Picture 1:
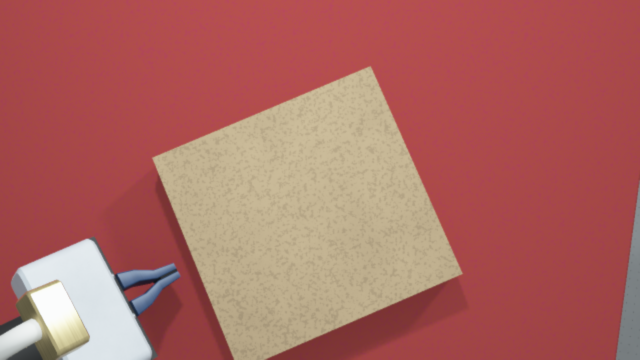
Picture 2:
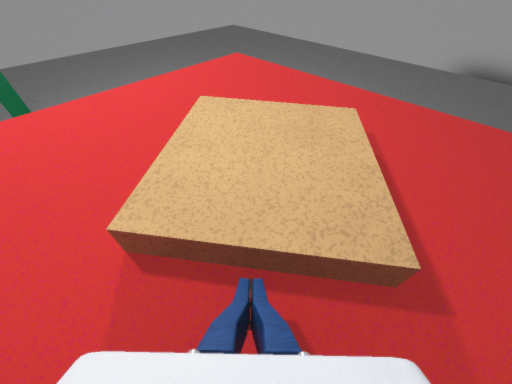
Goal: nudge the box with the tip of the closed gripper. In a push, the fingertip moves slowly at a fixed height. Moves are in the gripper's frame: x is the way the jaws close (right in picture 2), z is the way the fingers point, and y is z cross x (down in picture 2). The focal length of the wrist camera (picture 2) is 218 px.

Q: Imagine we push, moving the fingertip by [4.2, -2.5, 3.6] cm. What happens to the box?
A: It slides, and turns counterclockwise by about 15° (seen from above).
